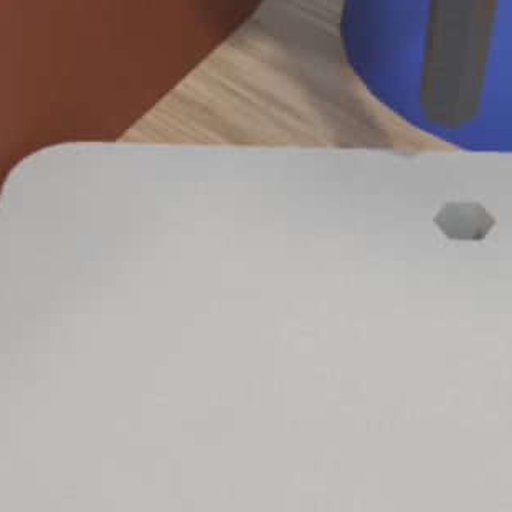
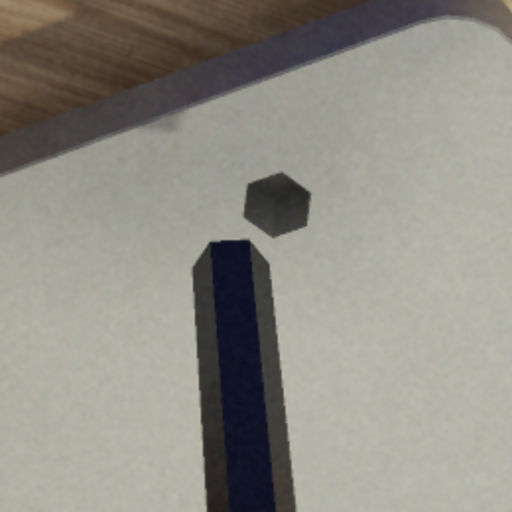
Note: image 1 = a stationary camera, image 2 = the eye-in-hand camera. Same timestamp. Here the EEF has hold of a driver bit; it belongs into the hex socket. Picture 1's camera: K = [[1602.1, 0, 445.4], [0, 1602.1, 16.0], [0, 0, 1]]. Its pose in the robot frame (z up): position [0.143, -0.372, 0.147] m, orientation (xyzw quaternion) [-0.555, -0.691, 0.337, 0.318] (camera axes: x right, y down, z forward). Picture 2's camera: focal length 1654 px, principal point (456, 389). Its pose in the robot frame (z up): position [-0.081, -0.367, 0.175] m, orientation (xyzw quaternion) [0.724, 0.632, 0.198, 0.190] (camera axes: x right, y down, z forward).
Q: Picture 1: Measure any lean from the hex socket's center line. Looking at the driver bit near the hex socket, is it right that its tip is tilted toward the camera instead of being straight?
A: No
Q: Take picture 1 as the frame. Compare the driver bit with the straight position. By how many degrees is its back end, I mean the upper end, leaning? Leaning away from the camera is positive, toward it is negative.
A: -14.9°
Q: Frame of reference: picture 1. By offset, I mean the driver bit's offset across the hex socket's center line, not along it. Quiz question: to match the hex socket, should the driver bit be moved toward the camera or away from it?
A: Toward it
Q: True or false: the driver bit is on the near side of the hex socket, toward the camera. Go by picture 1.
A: False
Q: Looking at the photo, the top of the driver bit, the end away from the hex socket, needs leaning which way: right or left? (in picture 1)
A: left
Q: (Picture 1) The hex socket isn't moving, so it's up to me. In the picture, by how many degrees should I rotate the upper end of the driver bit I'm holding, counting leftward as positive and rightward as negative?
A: 2.5°
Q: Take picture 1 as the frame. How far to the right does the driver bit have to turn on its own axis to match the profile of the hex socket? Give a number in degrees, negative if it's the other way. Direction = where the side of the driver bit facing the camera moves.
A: 21.9
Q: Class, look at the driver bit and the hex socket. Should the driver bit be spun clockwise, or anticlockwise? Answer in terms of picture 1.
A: anticlockwise
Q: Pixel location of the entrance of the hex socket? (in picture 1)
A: (464, 220)
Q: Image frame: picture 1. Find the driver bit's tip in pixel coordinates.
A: (447, 105)
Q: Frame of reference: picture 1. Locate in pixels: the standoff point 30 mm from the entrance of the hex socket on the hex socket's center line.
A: (483, 24)
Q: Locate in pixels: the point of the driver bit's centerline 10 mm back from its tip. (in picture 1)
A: (455, 53)
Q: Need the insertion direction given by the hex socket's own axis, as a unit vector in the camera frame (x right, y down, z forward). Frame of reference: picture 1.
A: [-0.07, 0.82, 0.57]
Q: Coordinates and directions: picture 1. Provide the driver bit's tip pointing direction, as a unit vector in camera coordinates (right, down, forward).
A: [-0.09, 0.64, 0.76]
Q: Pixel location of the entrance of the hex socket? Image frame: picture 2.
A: (277, 205)
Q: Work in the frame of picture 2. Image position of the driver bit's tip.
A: (230, 262)
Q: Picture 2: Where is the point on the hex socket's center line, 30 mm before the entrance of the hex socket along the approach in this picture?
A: (262, 344)
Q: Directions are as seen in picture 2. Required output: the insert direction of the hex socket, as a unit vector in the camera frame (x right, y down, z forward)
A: [-0.05, -0.53, 0.85]
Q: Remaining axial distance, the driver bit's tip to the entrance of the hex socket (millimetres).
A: 16.1 mm
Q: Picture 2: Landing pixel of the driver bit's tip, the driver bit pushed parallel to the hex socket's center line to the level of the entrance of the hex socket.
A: (240, 193)
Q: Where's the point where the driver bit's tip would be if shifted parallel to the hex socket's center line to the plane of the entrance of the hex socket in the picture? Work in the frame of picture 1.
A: (438, 206)
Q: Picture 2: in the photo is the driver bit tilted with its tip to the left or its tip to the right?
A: left
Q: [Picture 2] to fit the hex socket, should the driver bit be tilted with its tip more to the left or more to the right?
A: right
